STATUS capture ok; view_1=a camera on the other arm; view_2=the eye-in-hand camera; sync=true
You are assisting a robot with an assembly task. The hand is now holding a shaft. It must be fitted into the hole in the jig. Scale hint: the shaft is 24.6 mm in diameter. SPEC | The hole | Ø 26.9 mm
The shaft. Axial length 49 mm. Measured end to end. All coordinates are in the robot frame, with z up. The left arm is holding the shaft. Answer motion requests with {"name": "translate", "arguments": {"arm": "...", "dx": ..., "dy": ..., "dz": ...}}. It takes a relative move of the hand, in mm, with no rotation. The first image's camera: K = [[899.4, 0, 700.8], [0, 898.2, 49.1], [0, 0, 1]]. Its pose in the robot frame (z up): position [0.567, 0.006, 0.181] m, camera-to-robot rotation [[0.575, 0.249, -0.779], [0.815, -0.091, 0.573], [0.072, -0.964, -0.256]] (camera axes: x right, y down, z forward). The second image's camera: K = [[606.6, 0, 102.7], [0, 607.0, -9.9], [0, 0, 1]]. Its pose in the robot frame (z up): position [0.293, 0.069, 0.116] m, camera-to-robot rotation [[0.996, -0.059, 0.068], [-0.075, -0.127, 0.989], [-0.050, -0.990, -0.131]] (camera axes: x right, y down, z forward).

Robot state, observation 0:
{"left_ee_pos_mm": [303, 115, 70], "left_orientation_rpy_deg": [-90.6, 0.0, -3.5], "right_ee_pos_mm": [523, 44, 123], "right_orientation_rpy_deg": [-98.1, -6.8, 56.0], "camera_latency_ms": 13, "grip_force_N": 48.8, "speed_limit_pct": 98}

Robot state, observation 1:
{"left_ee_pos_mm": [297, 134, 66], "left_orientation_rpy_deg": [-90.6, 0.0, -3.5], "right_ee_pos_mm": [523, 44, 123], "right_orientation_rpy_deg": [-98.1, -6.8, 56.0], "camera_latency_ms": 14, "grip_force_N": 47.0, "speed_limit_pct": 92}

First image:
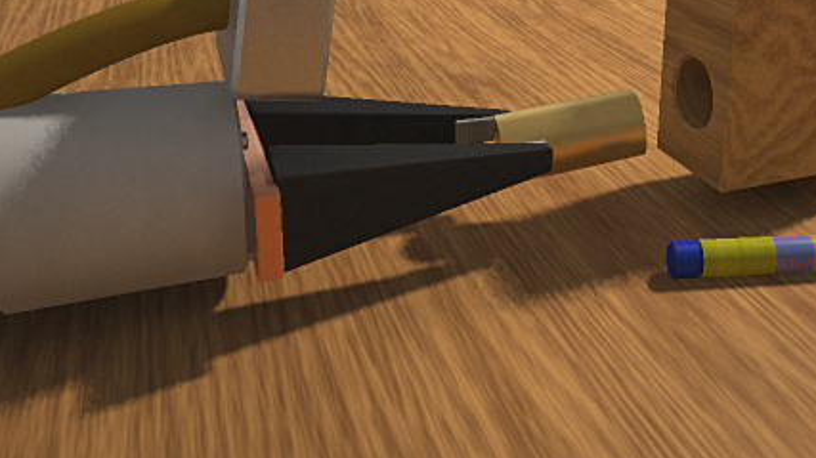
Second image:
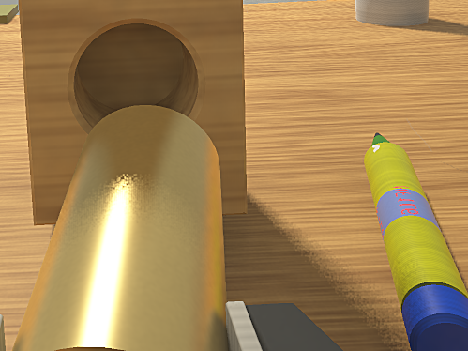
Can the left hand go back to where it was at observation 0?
{"name": "translate", "arguments": {"arm": "left", "dx": 6, "dy": -19, "dz": 4}}
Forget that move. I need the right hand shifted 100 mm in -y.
{"name": "translate", "arguments": {"arm": "right", "dx": 0, "dy": -100, "dz": 0}}
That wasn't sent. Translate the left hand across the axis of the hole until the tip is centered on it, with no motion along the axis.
{"name": "translate", "arguments": {"arm": "left", "dx": 0, "dy": 0, "dz": 8}}
